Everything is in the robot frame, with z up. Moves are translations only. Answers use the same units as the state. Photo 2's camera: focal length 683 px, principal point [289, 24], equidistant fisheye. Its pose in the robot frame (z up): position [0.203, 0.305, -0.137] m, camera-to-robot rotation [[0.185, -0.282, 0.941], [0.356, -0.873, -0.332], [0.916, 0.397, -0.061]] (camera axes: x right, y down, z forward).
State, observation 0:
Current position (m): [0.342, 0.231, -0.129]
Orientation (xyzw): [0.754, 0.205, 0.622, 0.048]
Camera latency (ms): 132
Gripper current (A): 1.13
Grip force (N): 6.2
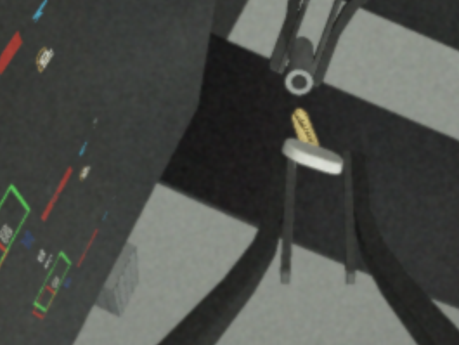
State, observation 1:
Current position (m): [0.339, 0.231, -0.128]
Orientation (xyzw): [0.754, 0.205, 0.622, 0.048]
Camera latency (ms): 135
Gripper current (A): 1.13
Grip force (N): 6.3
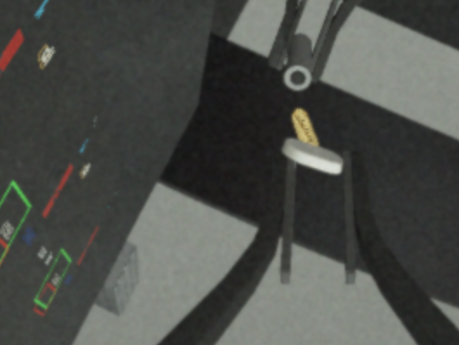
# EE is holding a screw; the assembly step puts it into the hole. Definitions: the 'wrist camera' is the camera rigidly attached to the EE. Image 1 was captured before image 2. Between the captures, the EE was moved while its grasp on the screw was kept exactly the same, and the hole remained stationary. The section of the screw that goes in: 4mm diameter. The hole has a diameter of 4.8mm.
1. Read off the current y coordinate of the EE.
0.231 m
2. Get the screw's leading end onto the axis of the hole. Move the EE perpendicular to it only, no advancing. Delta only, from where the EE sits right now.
[0.000, 0.000, -0.001]
